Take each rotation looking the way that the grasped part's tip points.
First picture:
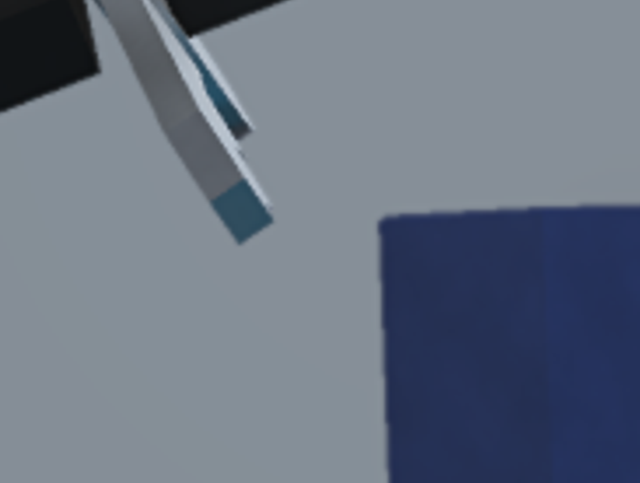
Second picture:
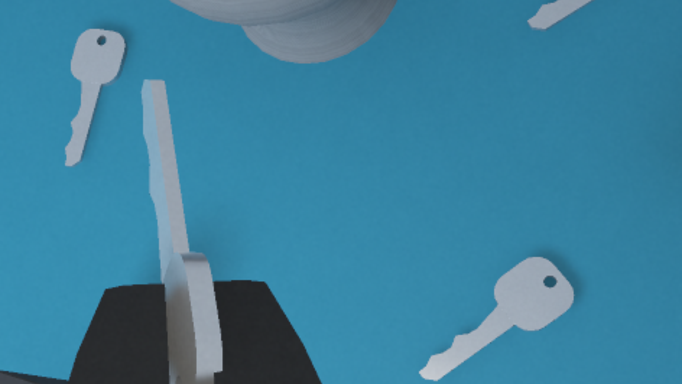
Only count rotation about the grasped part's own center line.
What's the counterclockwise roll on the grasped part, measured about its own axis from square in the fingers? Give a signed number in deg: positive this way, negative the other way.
-12

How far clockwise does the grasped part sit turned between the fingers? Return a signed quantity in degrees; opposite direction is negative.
12
